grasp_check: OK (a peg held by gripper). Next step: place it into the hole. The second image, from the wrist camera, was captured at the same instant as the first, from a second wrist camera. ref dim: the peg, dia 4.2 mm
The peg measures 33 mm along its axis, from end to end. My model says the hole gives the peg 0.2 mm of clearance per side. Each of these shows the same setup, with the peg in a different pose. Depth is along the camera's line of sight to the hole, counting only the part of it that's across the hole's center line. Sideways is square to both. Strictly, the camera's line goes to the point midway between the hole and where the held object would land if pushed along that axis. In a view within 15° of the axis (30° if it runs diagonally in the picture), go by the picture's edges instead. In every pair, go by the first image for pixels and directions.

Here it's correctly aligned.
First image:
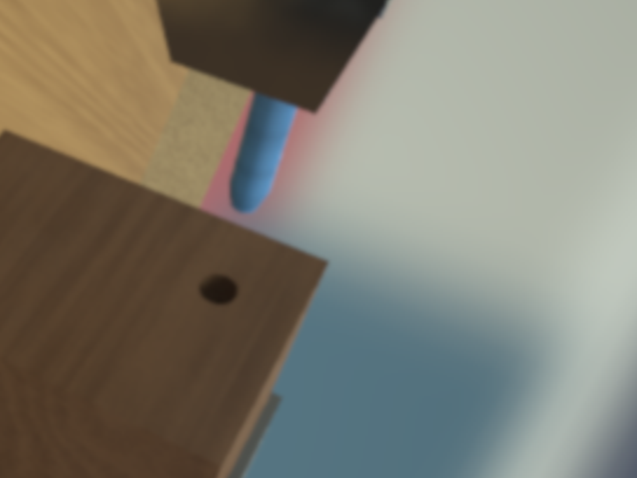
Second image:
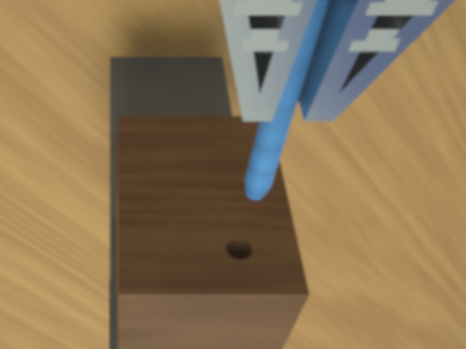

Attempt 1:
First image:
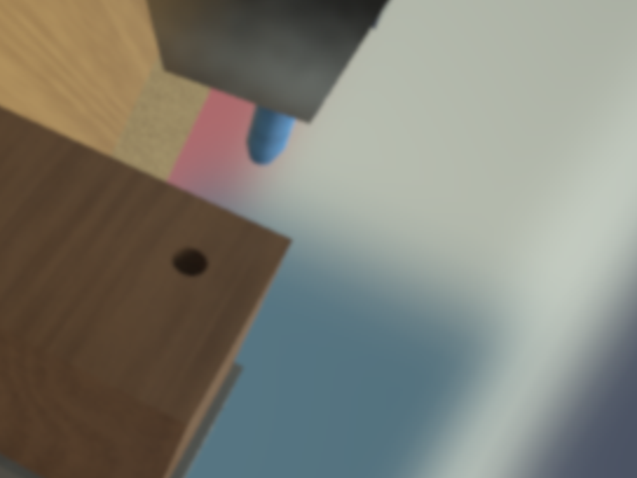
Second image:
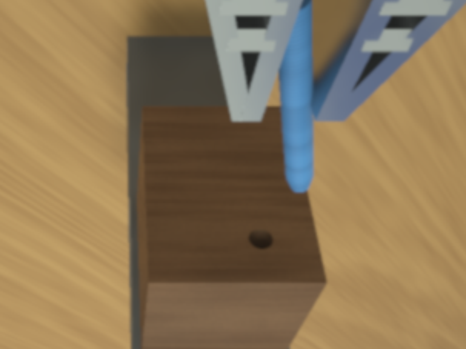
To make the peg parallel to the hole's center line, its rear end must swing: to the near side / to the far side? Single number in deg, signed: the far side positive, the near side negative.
17
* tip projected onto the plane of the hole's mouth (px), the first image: (218, 263)

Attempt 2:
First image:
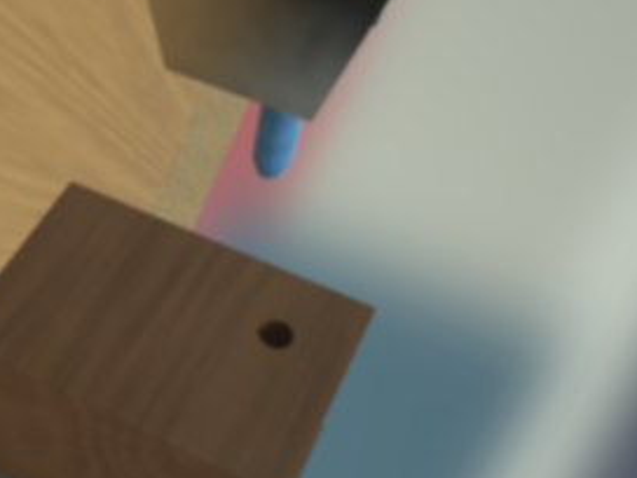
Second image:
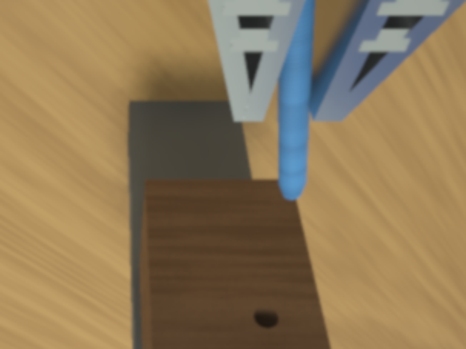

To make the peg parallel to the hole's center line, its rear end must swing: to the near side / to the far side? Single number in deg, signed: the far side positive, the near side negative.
13
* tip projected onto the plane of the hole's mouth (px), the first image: (223, 313)
